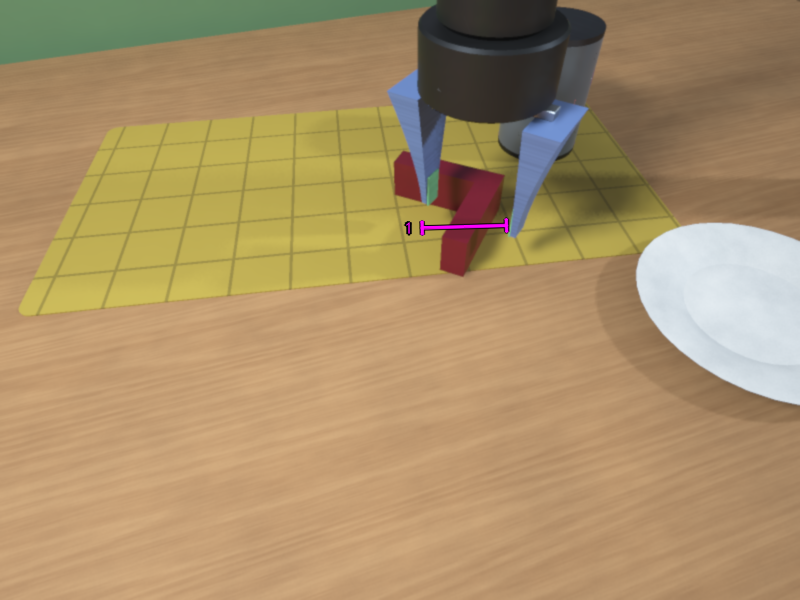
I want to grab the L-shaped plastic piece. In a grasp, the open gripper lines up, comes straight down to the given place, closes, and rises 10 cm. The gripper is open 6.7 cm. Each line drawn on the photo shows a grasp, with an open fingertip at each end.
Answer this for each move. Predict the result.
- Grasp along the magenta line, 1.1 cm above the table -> It's held firmly, and lifts cleanly.
